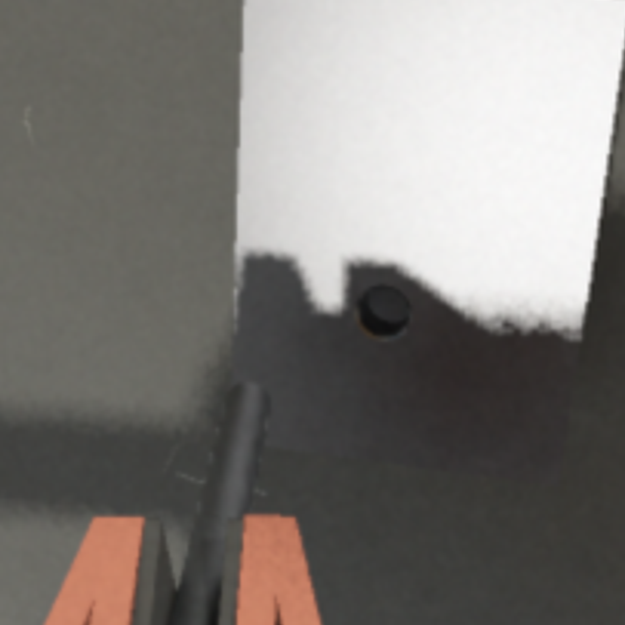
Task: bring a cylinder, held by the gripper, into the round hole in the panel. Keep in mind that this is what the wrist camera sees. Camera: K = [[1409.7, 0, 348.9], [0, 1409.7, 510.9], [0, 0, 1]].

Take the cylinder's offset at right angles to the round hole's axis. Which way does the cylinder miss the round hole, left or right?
left
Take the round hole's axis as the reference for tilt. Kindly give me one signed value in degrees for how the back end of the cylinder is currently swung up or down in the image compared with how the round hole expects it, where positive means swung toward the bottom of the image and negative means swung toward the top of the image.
+8°
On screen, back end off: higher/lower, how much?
Lower, 8°
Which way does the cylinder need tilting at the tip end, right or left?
Right
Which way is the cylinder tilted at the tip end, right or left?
Left
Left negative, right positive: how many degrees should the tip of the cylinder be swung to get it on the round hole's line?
8°
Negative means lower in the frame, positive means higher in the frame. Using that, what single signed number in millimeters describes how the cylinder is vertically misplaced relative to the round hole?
-4.9 mm
